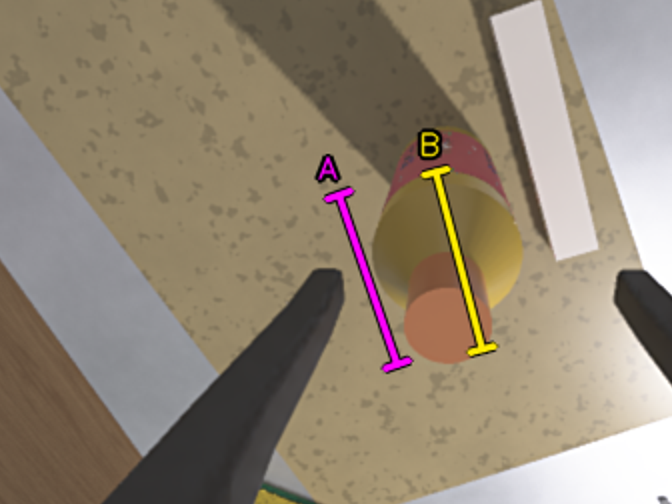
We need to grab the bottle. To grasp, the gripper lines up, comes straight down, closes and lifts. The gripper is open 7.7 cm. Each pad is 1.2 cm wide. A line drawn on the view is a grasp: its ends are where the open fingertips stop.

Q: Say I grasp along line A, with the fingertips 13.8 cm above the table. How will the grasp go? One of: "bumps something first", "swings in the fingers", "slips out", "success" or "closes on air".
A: closes on air
